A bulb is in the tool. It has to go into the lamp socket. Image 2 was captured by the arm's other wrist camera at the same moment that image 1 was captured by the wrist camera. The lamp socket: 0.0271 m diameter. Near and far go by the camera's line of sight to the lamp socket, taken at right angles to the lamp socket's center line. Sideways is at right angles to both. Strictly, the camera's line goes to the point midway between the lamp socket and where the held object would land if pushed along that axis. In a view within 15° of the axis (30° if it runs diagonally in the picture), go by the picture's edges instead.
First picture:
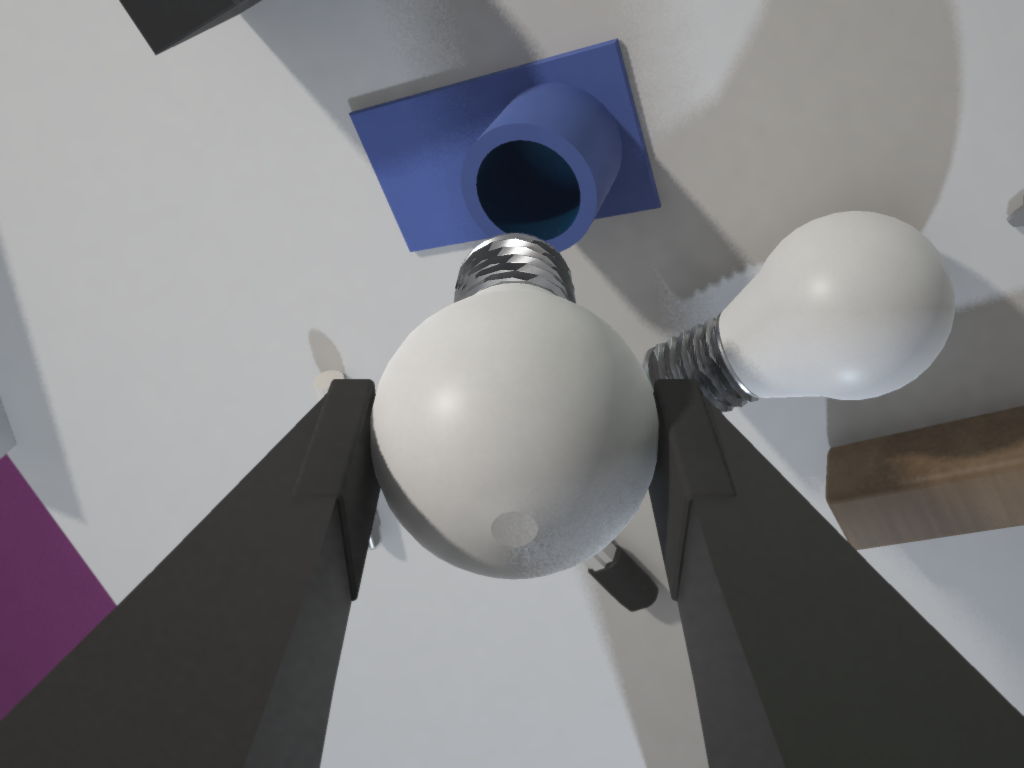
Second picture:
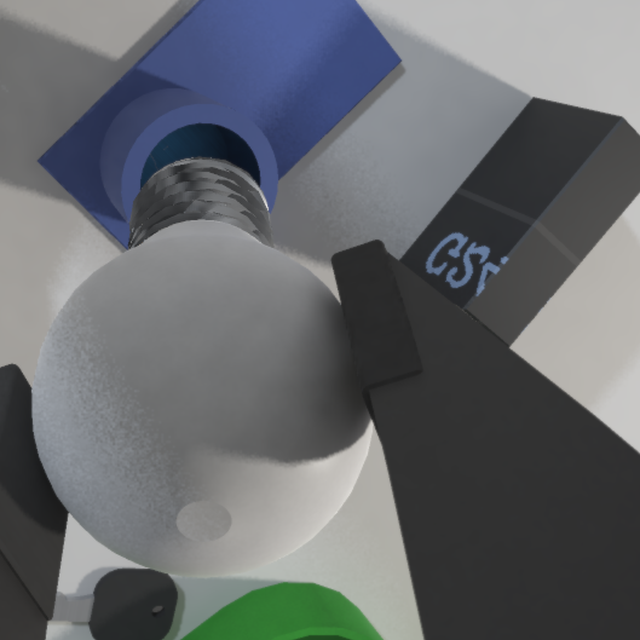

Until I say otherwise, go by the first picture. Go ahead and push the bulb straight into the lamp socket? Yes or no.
No. Swing the bulb's rear end 12.4 degrees to the left and 15.0 degrees away from the viewer, pivoting on its leading end. Move the bulb 9.1 mm to the left. Then slide it straight in.
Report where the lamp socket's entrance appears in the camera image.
(527, 192)
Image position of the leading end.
(514, 285)
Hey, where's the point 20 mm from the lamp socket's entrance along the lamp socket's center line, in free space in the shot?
(501, 230)
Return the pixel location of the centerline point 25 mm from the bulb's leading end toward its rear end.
(514, 341)
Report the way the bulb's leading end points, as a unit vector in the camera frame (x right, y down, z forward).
[0.00, -0.53, 0.85]
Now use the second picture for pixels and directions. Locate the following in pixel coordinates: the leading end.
(200, 219)
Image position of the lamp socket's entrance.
(201, 185)
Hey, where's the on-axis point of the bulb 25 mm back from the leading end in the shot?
(201, 289)
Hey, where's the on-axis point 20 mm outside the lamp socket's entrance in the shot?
(226, 206)
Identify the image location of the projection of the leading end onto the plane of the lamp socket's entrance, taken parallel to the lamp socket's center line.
(160, 181)
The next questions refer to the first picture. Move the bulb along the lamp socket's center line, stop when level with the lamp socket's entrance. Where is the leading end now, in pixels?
(557, 214)
